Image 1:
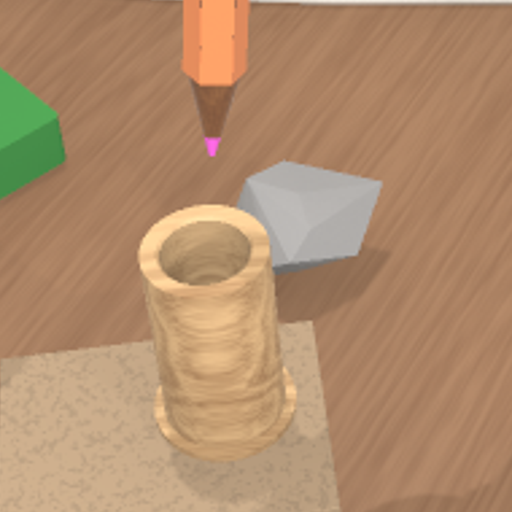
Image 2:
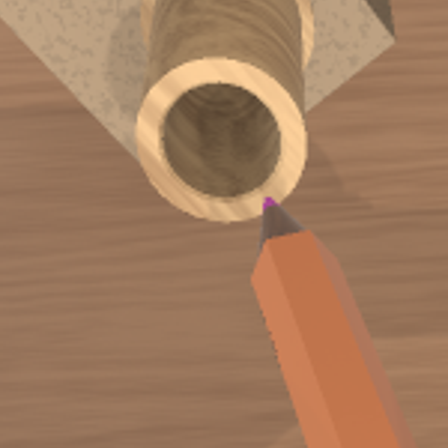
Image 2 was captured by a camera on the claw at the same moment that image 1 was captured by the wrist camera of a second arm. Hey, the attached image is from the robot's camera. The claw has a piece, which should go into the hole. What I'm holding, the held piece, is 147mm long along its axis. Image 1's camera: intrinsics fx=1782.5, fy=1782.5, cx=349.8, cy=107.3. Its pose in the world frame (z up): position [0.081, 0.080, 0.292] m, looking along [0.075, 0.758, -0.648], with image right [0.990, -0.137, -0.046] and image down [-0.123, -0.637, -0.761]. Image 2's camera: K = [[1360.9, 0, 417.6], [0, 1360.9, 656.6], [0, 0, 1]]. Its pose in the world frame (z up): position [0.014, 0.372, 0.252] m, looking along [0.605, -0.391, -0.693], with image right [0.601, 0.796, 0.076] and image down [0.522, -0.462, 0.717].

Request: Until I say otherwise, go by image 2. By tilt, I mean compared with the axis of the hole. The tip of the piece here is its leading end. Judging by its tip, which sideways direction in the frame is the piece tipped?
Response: Left
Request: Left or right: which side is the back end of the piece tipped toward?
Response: Right
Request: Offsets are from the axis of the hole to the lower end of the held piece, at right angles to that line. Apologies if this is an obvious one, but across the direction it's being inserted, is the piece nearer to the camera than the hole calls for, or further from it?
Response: nearer
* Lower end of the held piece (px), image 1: (212, 154)
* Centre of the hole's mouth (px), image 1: (204, 250)
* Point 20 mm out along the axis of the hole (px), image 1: (192, 167)
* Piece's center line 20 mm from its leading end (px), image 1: (214, 55)
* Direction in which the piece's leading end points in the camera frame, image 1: [-0.07, 0.85, 0.52]
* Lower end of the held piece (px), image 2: (267, 200)
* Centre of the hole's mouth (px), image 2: (221, 143)
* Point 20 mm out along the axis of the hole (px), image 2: (218, 214)
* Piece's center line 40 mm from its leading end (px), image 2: (335, 377)
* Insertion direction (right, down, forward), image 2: [-0.08, -0.72, 0.69]
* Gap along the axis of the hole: 17.7 mm
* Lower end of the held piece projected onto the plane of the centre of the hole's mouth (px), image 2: (268, 138)
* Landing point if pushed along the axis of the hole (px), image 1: (221, 226)
